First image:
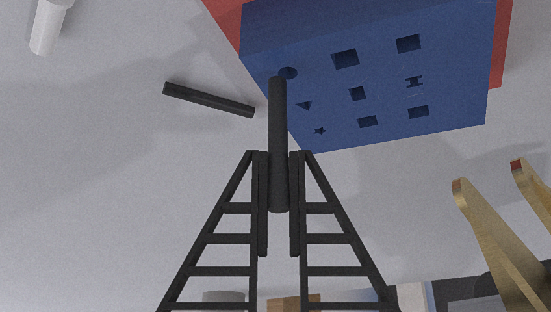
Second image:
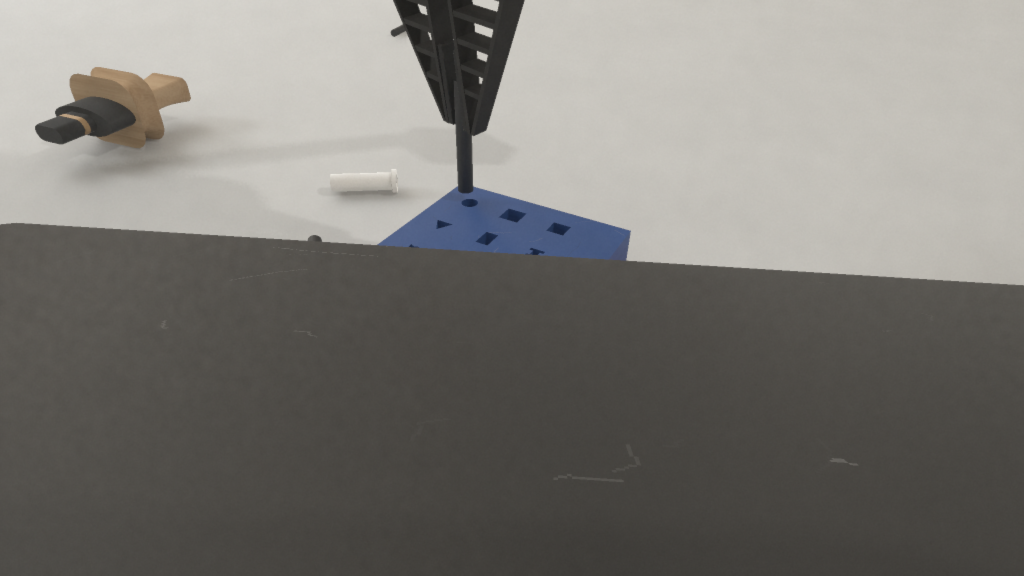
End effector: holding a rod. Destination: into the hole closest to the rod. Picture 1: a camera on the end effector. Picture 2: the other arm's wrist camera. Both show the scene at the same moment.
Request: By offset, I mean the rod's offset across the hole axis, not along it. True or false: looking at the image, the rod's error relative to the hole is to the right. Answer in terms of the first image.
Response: False
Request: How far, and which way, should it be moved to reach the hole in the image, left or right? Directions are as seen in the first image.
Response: 3 mm right
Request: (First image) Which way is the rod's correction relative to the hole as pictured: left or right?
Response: Right
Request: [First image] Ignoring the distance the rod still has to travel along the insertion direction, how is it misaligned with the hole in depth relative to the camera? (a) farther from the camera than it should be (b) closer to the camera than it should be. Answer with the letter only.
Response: b
